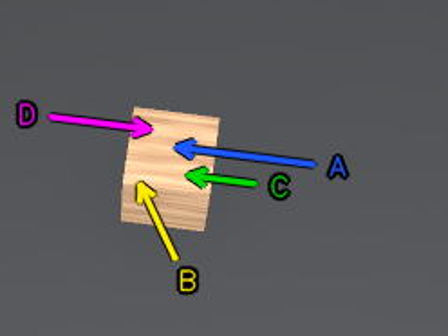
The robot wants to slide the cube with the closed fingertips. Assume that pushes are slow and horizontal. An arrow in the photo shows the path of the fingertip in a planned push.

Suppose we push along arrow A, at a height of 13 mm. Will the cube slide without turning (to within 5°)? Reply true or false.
false
